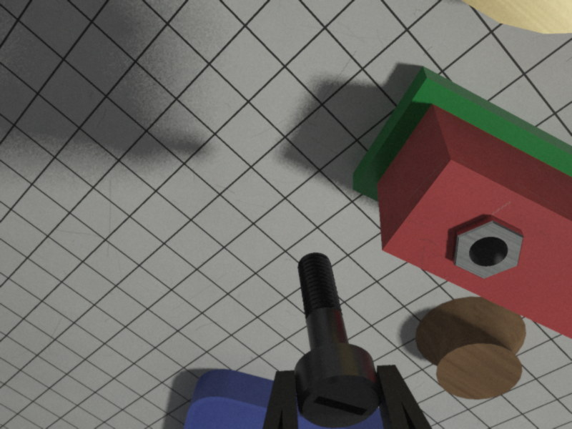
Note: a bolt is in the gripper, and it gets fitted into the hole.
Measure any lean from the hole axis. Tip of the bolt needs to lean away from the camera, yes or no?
Yes
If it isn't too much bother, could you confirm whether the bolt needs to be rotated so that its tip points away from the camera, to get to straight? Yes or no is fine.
Yes
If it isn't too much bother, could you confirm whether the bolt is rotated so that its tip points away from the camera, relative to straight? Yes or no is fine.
No
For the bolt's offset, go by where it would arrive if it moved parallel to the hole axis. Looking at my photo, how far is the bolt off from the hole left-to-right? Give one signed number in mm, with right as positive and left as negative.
-40.3 mm
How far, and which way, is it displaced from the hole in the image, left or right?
40.3 mm left
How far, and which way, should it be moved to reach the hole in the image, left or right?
40.3 mm right
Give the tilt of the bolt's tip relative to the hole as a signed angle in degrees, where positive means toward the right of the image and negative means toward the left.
-10°
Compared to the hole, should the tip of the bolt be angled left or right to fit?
Right.
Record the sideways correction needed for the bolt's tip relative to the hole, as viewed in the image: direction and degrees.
Right, 10°
